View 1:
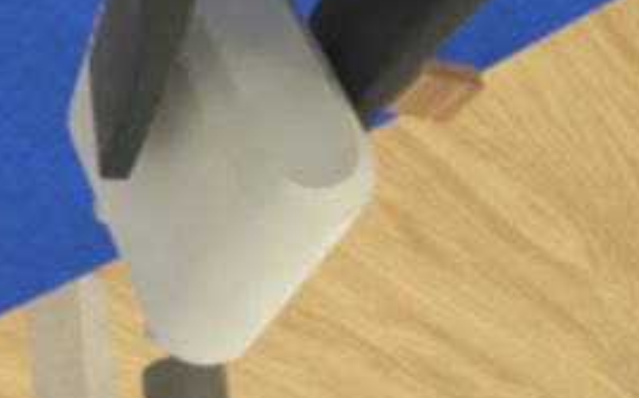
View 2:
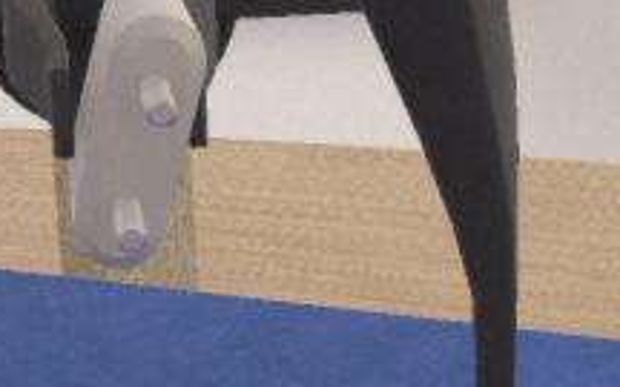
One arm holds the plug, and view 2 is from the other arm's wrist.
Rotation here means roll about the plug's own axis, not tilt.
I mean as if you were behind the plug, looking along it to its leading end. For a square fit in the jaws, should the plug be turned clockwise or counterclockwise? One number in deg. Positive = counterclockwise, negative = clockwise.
-16

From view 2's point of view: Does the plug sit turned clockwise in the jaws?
Yes

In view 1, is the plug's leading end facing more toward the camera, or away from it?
Away
